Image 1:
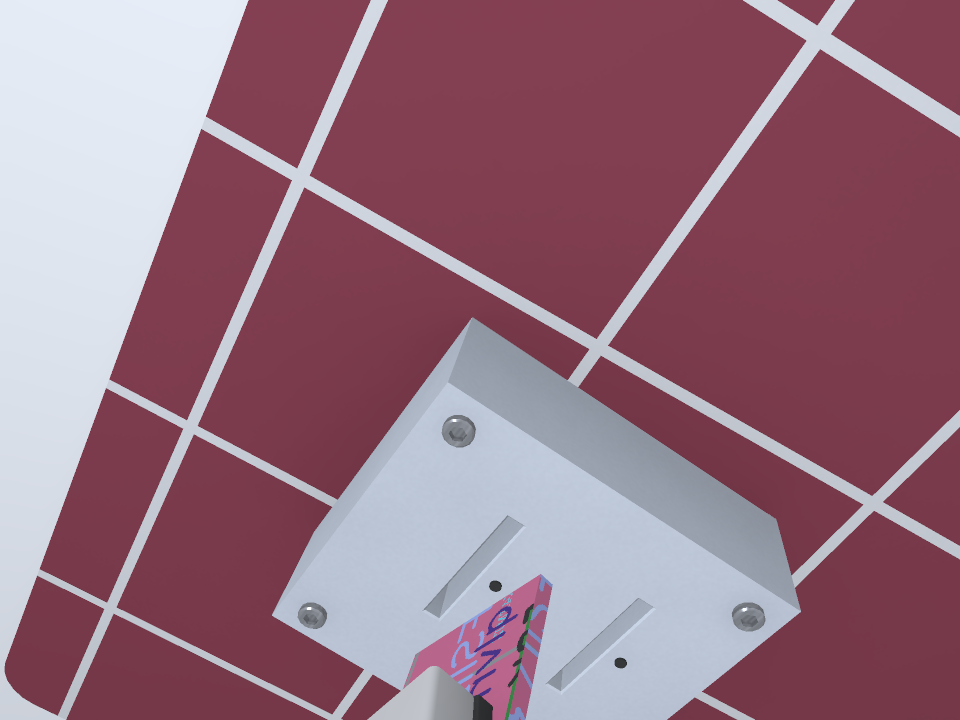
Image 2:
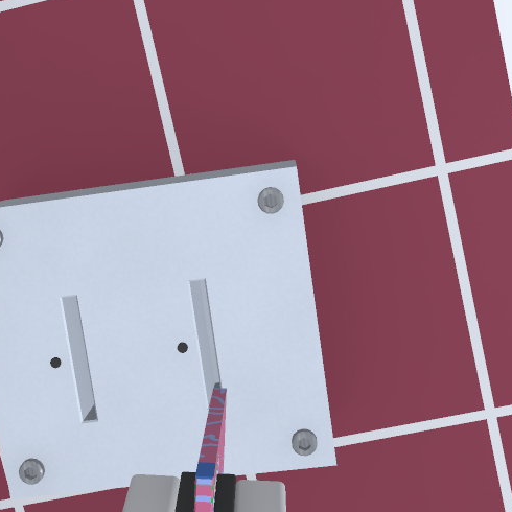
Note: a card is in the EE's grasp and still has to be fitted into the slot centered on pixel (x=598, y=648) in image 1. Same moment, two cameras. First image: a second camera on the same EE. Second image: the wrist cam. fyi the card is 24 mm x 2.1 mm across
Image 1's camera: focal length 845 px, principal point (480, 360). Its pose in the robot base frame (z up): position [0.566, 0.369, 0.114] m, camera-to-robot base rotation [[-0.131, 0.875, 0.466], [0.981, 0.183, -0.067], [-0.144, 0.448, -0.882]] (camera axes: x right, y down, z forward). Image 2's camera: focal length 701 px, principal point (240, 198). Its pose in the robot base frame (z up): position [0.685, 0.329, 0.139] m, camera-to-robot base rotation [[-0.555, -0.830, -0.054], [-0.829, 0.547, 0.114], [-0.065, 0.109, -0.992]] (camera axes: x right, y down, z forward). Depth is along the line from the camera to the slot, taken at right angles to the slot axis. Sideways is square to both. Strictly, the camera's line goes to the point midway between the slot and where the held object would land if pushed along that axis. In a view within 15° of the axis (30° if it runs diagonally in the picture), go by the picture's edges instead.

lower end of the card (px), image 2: (217, 462)
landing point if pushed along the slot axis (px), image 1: (502, 513)
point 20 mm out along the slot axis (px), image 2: (43, 400)
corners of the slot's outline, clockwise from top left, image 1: (547, 684), (638, 599), (653, 609), (560, 692)
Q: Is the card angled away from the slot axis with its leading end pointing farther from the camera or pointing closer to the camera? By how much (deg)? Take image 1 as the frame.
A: closer, 1°
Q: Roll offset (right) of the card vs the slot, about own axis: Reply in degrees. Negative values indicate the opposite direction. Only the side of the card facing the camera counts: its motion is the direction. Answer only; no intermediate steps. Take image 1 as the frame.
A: 10
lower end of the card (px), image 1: (481, 620)
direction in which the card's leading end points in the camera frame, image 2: [0.03, -0.05, 1.00]
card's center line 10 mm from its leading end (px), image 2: (213, 491)
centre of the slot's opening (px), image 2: (78, 359)
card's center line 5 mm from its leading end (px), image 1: (472, 649)
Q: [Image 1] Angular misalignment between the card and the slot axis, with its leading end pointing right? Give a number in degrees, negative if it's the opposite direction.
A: 4
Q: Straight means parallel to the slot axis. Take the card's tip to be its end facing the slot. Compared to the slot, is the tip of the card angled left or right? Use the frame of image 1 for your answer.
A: Right.
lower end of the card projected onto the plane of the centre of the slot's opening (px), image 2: (228, 405)
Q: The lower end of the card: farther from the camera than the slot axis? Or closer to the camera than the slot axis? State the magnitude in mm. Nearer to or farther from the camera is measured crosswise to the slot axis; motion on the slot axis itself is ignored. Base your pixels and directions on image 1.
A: closer, 24.7 mm
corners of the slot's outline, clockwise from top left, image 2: (61, 298), (75, 296), (96, 420), (82, 421)
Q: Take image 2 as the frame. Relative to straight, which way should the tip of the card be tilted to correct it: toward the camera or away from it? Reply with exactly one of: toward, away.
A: toward
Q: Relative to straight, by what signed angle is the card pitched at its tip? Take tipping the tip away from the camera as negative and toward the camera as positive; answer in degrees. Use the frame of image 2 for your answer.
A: -4°
